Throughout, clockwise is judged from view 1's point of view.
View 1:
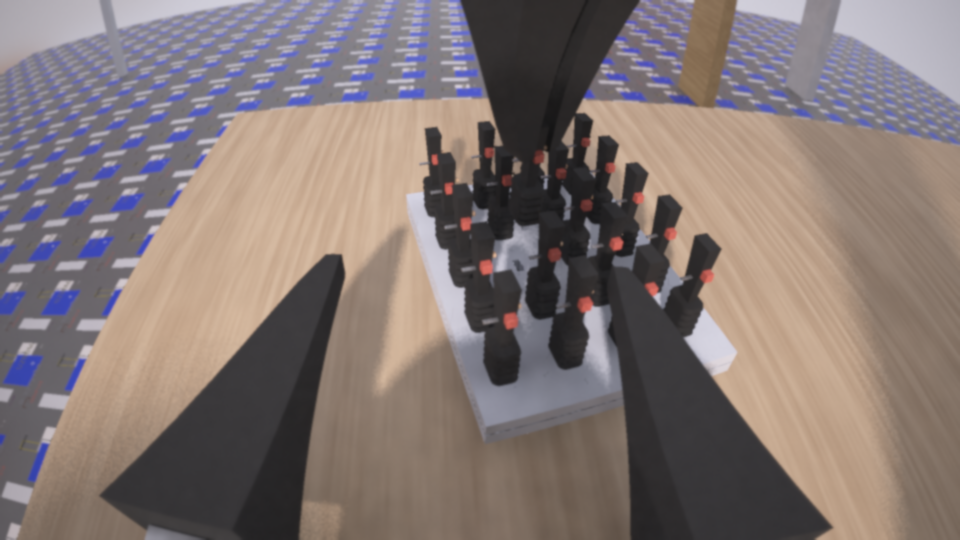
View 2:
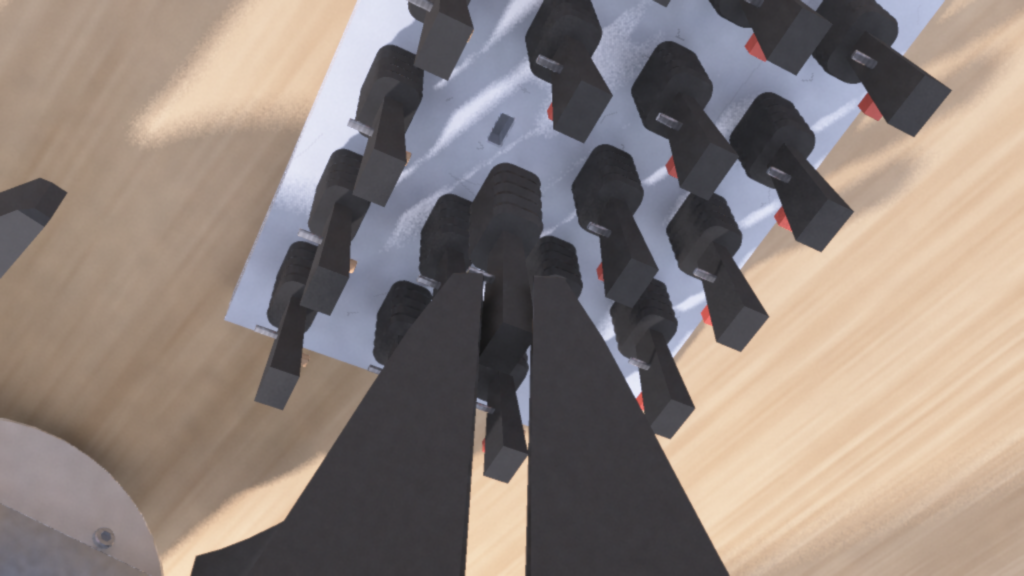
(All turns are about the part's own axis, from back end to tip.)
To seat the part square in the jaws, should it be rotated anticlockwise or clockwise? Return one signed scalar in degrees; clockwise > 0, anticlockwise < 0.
-25
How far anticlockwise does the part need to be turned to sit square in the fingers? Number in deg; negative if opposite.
+25
